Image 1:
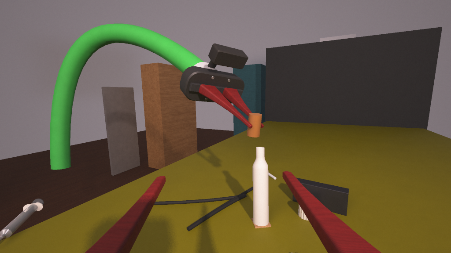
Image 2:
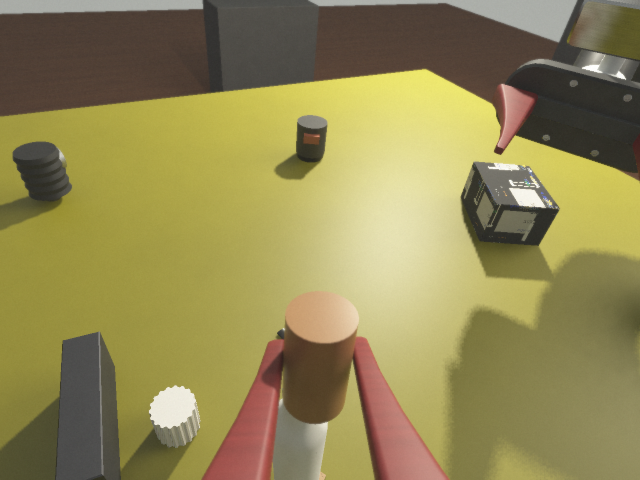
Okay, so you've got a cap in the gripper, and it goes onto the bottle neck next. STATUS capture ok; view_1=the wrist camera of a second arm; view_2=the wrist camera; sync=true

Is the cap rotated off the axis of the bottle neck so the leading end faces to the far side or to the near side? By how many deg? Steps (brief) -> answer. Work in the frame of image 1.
If it were straight, the cap would be seen about 82° from end-on
It's seen about 73° from end-on
Its tail end leans 82 - 73 = 9° to the near side, so its leading end points to the far side
So: 9 degrees to the far side
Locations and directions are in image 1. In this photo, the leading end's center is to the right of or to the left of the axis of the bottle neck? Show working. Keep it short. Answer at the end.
Leading end at [253, 135], bottle neck at [260, 147]
Gap along the axis ≈ 16.2 mm
Pushed straight on, it lands at [253, 146]
Its miss has a component of 6.9 px left
Scale that way ≈ 0.72 px/mm
Offset = 6.9 / 0.72 = 9.6 mm
So: Left
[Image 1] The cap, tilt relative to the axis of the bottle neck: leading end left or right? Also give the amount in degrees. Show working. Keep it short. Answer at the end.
Leading end at [253, 135]
30 mm back along its center line: [255, 115]
If it were straight, that would be at [252, 114]
The difference has a component of 2.6 px right
At about 0.72 px/mm, that's 2.6 / 0.72 = 3.6 mm
Its tail end leans asin(3.6 / 30) = 7° that way, so its leading end points left
So: 7 degrees left
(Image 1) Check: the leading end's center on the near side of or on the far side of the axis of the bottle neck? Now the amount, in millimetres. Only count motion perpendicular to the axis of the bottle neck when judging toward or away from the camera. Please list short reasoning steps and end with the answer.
Image 1: leading end at [253, 135], bottle neck at [260, 147]
Image 2: leading end at [313, 395], bottle neck at [300, 388]
Let g be the gap along the axis, d the offset away from image 1's camera, and s the offset to the right in image 1
s ≈ -9.6 mm
In image 1 it looks 16.8 mm out along the axis: 0.98 g + 0.19 d = 16.8
In image 2 it looks -1.9 mm out along the axis: 0.43 g - 0.67 d + 0.61 s = -1.9
Solving: g = 16.3 mm, d = 4.5 mm
So: 4.5 mm to the far side
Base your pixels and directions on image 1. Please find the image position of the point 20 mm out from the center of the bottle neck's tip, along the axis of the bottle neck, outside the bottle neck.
[260, 133]
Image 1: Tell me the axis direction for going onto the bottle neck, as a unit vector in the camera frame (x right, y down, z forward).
[0.02, 1.00, 0.09]
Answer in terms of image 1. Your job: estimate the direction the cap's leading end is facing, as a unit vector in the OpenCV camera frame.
[-0.07, 0.96, 0.26]
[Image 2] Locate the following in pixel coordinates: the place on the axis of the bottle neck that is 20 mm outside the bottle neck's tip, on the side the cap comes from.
[301, 357]
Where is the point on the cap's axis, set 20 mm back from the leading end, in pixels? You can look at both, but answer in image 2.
[318, 347]
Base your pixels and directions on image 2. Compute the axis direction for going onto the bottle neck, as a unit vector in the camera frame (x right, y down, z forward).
[-0.05, 0.71, 0.70]
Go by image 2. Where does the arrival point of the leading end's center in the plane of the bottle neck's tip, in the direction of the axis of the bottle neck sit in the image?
[311, 418]
